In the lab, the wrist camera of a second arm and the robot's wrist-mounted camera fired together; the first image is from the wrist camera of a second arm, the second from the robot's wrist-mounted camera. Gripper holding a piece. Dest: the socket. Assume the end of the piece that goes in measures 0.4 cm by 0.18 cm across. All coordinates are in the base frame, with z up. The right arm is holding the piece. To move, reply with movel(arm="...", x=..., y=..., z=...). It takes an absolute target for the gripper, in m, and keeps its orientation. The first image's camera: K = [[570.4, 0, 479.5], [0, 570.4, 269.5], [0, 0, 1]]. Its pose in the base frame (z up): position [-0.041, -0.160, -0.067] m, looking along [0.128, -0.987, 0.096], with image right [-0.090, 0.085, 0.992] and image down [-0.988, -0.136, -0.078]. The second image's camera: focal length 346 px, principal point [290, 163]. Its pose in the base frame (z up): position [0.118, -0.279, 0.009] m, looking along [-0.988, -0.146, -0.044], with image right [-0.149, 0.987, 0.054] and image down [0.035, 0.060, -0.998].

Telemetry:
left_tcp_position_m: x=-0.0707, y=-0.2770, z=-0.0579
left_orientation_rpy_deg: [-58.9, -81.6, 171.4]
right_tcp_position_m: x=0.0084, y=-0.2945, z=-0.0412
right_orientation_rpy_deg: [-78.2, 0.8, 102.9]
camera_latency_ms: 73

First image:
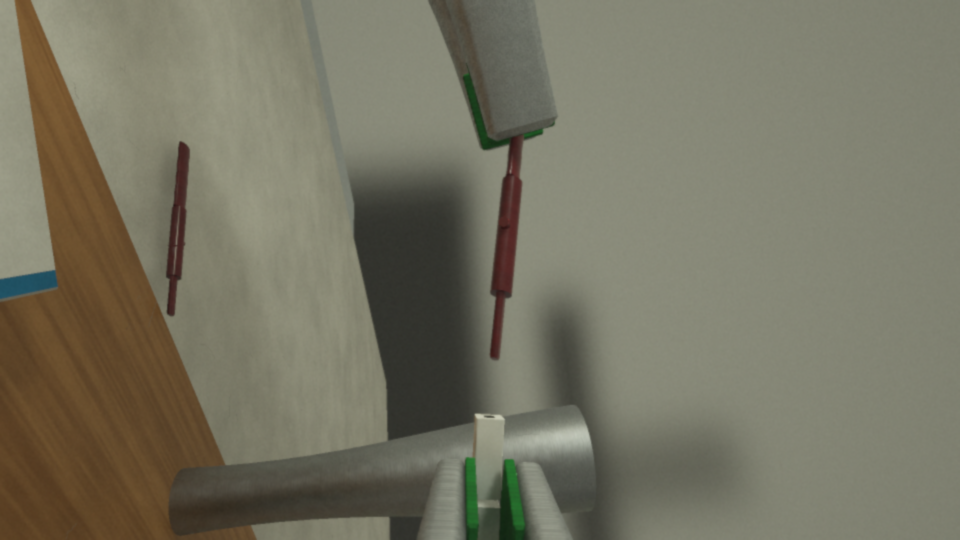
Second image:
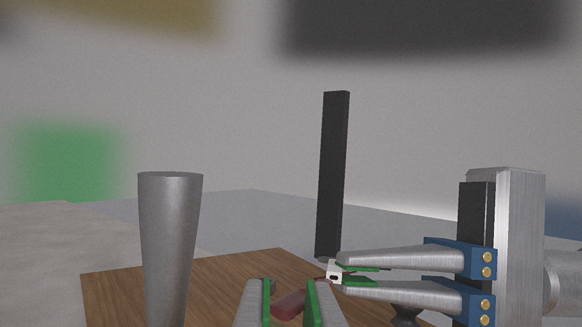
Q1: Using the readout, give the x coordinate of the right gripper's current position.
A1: 0.0084
